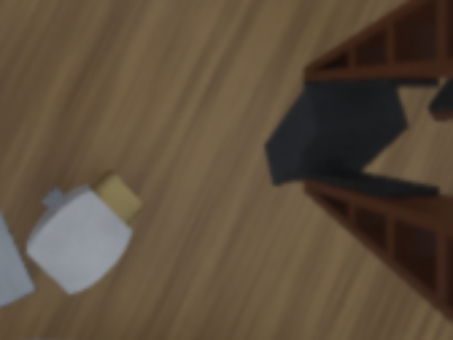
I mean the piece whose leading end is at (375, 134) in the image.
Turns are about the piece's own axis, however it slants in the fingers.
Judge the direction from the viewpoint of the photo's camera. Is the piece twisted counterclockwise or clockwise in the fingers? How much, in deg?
counterclockwise, 28°

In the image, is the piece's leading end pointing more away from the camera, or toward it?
away

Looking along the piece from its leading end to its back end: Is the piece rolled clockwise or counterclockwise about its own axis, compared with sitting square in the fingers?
clockwise

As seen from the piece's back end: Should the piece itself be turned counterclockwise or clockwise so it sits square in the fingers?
clockwise
